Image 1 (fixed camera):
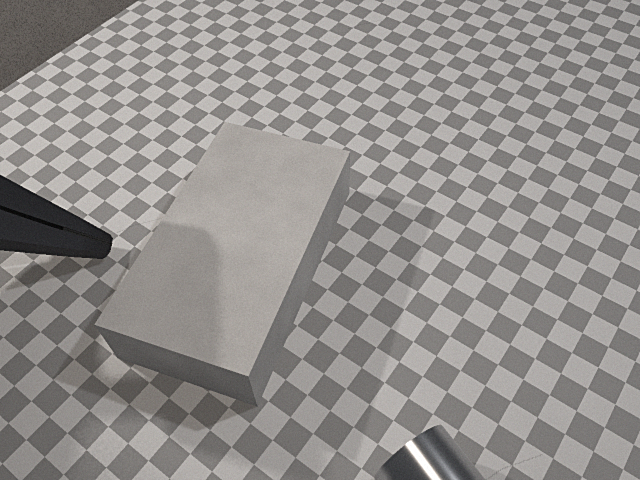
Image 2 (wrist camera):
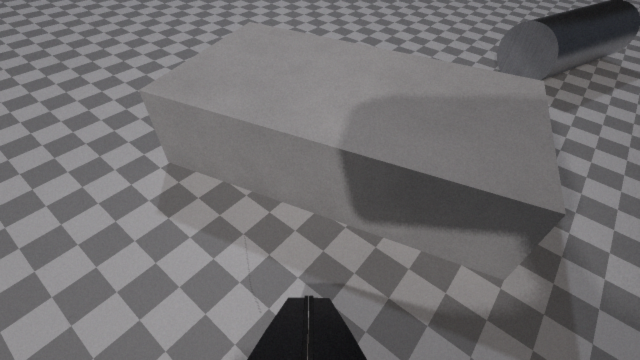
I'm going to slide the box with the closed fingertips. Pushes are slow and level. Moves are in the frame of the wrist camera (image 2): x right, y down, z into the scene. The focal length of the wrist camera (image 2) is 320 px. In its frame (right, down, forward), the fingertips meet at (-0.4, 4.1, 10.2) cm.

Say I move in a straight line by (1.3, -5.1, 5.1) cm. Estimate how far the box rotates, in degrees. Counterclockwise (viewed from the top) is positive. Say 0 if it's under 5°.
0

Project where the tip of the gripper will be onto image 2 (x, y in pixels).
(340, 157)

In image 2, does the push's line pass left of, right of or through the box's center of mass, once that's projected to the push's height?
Through it
